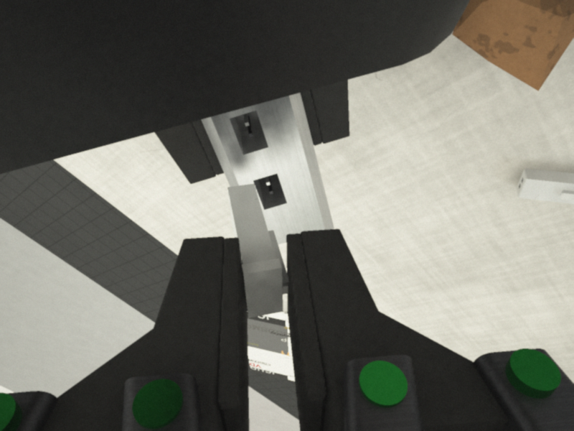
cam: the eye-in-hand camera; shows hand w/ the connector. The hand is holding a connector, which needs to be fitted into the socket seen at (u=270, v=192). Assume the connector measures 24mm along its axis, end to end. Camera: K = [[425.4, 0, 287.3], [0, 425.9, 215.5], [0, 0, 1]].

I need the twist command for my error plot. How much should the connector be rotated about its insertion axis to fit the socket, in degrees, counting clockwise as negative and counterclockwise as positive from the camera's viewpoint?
14°
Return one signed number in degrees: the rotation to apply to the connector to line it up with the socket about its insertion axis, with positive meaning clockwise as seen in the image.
-14
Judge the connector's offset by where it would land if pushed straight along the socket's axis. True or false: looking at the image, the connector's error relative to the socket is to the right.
False
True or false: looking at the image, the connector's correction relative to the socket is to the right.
True
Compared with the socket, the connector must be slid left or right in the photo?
Right
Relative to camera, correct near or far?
Far
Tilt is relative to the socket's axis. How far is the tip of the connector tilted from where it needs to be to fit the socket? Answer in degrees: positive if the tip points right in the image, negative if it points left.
-5°
